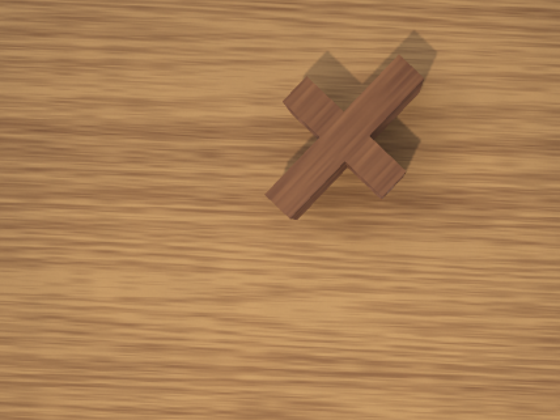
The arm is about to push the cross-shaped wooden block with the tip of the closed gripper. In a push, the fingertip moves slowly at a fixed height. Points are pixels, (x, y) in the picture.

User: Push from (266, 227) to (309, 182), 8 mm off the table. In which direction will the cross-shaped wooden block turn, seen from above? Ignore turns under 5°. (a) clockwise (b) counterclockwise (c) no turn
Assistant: c
